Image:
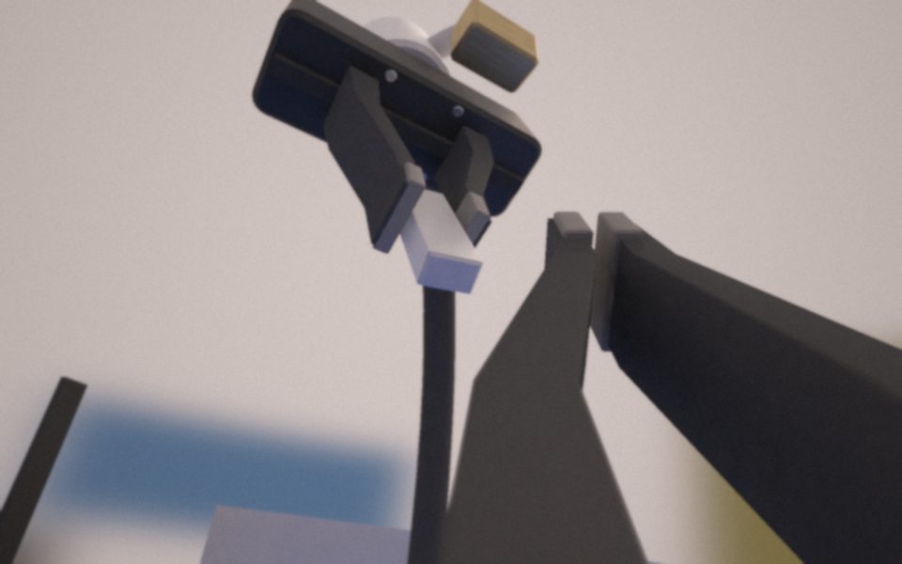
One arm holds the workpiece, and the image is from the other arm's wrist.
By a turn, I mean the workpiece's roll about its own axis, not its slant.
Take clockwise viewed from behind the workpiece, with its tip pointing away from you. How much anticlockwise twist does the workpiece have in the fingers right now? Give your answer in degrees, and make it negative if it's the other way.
-9.5
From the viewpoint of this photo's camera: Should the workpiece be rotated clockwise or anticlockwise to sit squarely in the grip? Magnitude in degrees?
Clockwise, 9.5°
